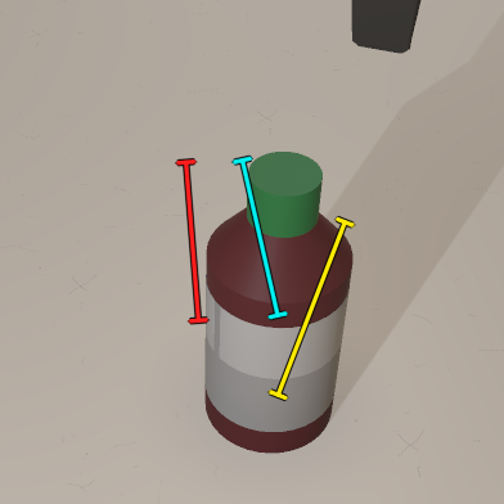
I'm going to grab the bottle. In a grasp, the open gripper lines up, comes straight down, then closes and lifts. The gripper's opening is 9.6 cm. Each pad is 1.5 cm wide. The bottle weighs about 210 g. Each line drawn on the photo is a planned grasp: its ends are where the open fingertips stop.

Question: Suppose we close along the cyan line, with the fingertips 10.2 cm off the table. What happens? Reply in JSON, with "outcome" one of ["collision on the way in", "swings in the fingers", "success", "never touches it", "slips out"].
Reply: {"outcome": "success"}
